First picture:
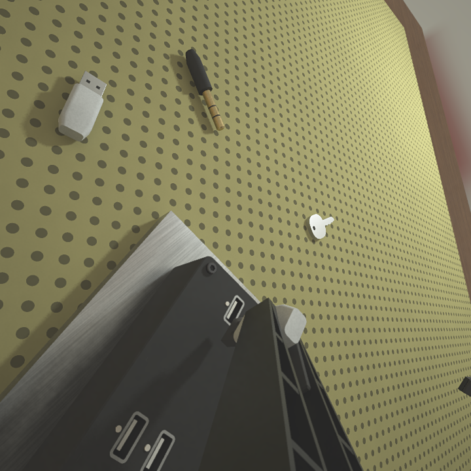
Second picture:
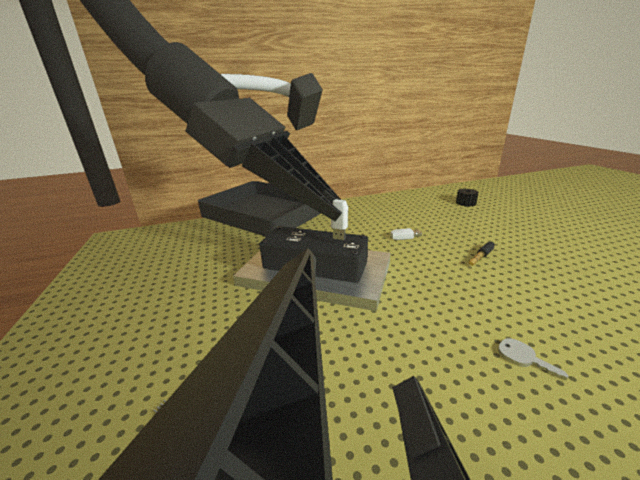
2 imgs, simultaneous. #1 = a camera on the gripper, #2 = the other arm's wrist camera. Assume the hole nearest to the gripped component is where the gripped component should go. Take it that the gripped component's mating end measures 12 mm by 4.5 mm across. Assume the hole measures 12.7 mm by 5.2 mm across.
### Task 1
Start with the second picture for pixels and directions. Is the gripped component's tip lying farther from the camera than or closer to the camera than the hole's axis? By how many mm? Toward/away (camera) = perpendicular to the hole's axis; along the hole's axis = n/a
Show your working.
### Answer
The second picture: tip at (339, 238), hole at (351, 246)
The first picture: tip at (230, 332), hole at (234, 310)
Let g be the gap along the axis, d the offset away from the second picture's camera, and s the offset to the right in the second picture
s ≈ -12.0 mm
In the second picture it looks 7.4 mm out along the axis: 0.88 g + 0.47 d + 0.01 s = 7.4
In the first picture it looks -2.5 mm out along the axis: 0.64 g - 0.69 d + 0.34 s = -2.5
Solving: g = 6.5 mm, d = 3.8 mm
=> farther, 3.8 mm
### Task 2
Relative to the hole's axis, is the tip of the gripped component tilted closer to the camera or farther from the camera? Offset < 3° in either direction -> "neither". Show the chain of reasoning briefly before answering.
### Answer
If it were straight, the gripped component would be seen about 63° from end-on
It's seen about 68° from end-on
Its back end leans 68 - 63 = 5° farther from the camera, so its tip points closer to the camera
=> closer
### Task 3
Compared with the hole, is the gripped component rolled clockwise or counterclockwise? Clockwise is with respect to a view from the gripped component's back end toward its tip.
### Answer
clockwise
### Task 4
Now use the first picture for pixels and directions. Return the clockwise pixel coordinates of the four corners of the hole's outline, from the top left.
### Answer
(236, 296), (243, 303), (232, 325), (224, 318)
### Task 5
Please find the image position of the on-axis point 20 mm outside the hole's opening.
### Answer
(263, 307)
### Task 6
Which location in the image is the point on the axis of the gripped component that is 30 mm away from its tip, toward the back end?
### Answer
(277, 327)
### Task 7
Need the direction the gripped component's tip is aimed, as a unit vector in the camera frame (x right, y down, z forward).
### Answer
[-0.59, 0.30, 0.75]
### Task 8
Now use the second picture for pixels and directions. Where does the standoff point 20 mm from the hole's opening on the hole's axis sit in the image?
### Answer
(351, 227)
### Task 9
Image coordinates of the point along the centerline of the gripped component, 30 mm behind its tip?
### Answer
(339, 210)
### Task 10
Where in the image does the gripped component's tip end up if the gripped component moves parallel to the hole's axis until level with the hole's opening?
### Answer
(339, 244)
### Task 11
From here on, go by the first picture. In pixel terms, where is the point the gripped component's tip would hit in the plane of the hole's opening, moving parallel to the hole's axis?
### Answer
(221, 332)
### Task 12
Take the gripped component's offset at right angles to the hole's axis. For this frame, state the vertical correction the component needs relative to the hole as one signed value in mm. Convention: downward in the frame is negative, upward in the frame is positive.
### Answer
+9.5 mm
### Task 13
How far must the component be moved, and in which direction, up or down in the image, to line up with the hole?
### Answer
9.5 mm up
